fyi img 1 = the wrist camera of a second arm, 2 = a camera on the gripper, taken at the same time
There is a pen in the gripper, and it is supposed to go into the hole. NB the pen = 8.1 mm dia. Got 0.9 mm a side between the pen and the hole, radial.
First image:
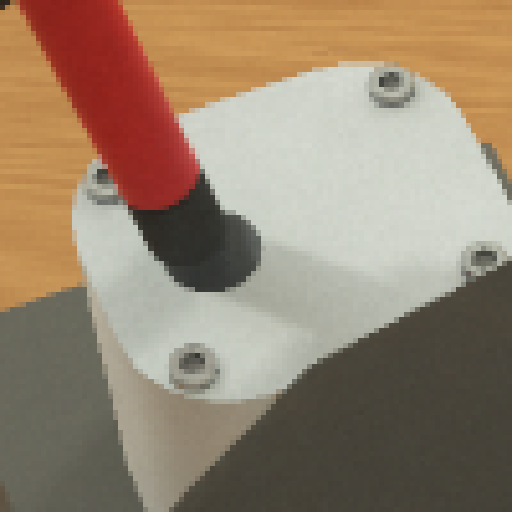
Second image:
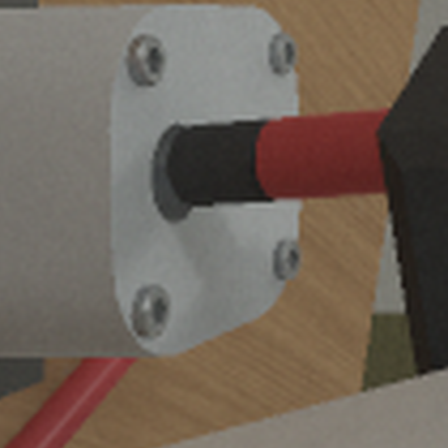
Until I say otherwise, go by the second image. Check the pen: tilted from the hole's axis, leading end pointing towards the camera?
no
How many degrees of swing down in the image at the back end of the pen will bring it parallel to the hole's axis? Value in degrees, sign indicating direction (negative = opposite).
+3
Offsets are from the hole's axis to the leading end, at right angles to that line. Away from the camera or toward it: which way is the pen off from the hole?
toward
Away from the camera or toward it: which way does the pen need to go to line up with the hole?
away
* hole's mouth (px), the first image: (212, 250)
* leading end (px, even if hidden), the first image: (190, 238)
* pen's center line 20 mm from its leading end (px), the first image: (128, 117)
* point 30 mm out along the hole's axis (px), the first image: (181, 60)
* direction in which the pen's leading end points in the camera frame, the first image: [0.15, 0.48, 0.87]
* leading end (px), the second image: (186, 166)
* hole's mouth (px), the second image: (176, 173)
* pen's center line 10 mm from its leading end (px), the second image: (273, 159)
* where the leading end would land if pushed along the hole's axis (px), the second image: (167, 166)
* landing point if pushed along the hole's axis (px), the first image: (192, 250)
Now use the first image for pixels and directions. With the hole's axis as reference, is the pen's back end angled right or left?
left
